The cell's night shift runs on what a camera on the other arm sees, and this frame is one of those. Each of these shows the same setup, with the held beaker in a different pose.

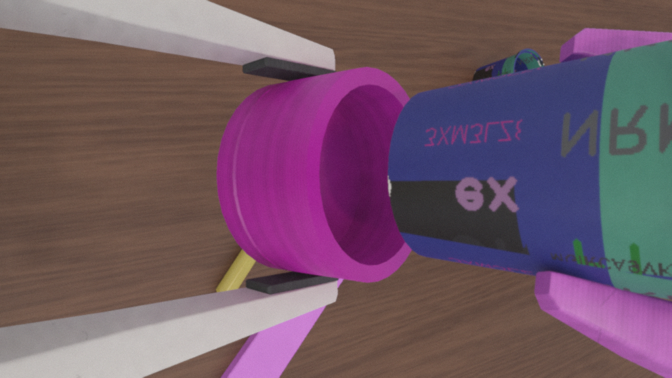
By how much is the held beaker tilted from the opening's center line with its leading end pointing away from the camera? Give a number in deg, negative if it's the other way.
0
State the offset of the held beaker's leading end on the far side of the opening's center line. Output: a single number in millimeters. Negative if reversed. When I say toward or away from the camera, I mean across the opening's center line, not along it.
0
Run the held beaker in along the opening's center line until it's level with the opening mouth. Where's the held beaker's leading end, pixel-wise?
[377, 175]
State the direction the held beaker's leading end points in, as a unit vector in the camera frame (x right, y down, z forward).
[-0.78, 0.00, 0.63]
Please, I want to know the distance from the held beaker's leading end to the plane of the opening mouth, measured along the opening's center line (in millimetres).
12 mm

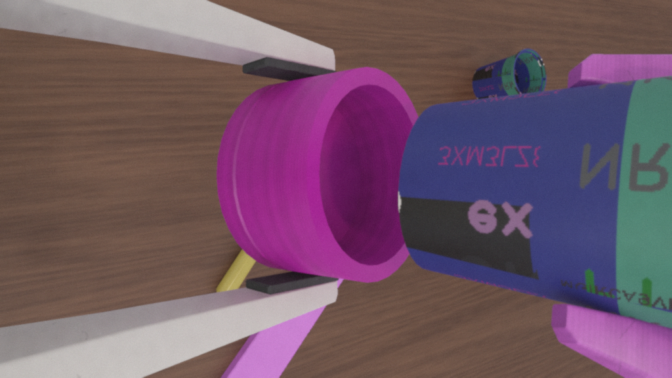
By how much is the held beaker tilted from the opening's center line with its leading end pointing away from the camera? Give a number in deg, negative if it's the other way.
-2
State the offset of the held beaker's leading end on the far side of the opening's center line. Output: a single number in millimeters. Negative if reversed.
0
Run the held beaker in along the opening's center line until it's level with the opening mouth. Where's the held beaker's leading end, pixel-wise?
[379, 187]
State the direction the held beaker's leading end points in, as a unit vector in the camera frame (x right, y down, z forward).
[-0.80, -0.06, 0.59]
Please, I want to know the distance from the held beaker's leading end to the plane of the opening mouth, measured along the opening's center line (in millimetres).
13 mm

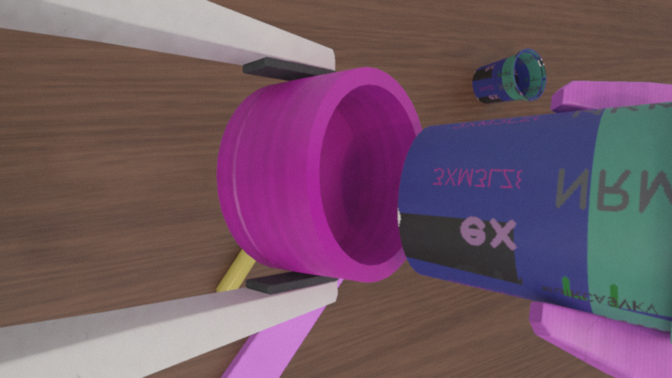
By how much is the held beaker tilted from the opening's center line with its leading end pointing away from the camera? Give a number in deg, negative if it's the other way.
-3
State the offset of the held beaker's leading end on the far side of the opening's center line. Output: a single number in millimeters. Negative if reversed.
8
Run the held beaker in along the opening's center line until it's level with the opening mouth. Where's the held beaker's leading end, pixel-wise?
[399, 199]
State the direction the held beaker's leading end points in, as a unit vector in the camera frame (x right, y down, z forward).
[-0.82, -0.05, 0.58]
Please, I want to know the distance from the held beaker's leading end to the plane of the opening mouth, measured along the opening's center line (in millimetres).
8 mm
